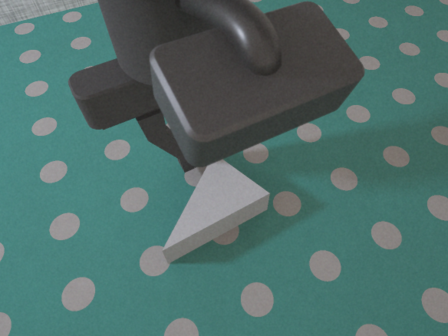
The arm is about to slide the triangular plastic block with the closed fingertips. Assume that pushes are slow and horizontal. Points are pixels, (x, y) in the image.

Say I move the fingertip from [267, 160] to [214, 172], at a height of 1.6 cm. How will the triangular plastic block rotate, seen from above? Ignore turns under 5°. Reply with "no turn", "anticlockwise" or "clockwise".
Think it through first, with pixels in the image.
In the image, it goes mostly left.
The center of mass is at [217, 204].
The push's line passes above the center of mass.
Pushing left, above the center of mass, turns it counterclockwise.
Answer: anticlockwise
